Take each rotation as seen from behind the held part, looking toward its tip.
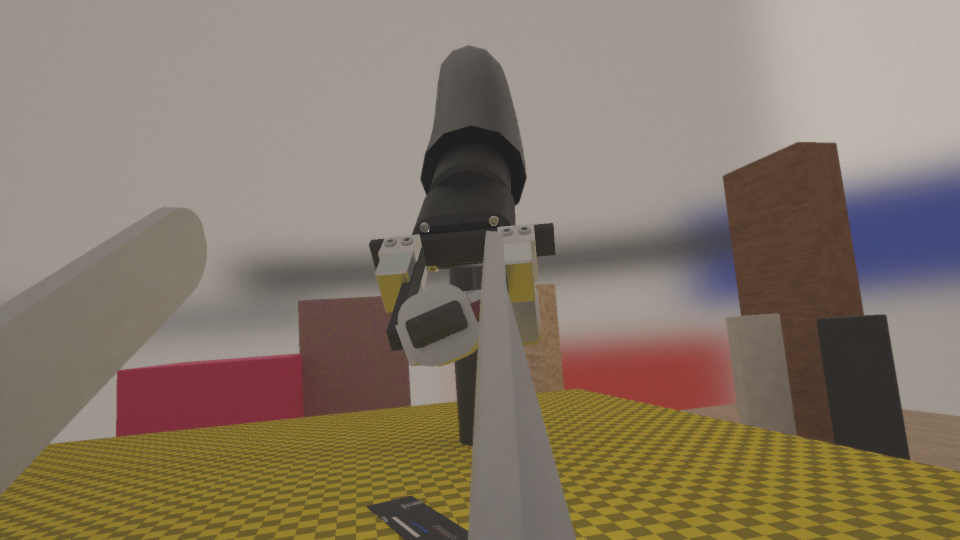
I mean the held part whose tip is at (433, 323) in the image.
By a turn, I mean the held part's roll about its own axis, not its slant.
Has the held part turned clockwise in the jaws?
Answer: yes
